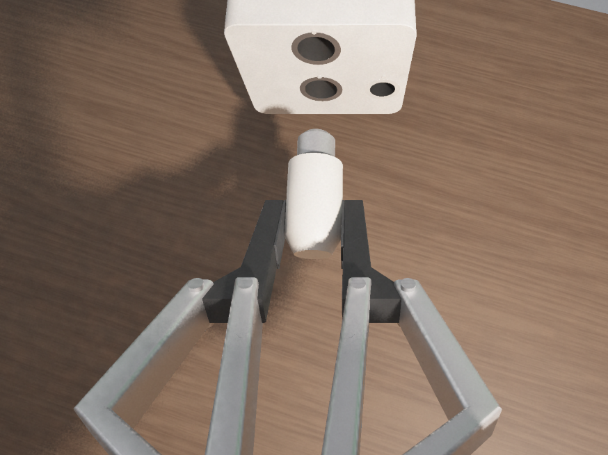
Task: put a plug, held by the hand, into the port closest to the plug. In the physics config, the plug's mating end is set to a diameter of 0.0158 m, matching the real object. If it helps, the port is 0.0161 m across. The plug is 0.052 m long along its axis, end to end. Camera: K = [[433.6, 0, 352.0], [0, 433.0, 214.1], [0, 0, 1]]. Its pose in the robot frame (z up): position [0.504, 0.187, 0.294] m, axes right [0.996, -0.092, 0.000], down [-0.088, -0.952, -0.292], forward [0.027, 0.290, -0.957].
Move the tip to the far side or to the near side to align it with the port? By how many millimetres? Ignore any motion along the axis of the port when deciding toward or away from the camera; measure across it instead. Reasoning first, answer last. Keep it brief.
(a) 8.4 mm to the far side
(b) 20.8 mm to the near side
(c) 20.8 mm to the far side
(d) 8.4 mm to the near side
Tip at (316, 135), port at (316, 49)
Gap along the axis ≈ 36.8 mm
Pushed straight in, it lands at (318, 61)
Its miss has a component of 12.2 px to the far side
Scale that way ≈ 1.45 px/mm
Offset = 12.2 / 1.45 = 8.4 mm
So: d
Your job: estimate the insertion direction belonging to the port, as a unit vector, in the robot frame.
[0.09, 1.00, 0.00]
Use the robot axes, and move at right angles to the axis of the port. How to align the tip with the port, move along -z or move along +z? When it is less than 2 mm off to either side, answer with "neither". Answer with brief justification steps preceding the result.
Move right ≈ -1.1 mm, along [0.99, -0.09, -0.09]
Move to the far side ≈ -8.4 mm, along [-0.09, 0.01, -1.00]
z: -1.1 × -0.09 + -8.4 × -1.0 = 8.5 mm
So: +z
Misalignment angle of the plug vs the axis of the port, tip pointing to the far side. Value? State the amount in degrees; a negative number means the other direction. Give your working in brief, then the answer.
Tip at (316, 135)
50 mm back along its center line: (313, 249)
If it were straight, that would be at (313, 251)
The difference has a component of 1.1 px to the near side
At about 0.54 px/mm, that's 1.1 / 0.54 = 2.0 mm
Its back end leans asin(2.0 / 50) = 2° that way, so its tip points to the far side
So: 2
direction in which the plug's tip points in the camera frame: [0.00, -0.94, 0.33]
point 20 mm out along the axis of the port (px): (315, 89)
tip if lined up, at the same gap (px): (314, 125)
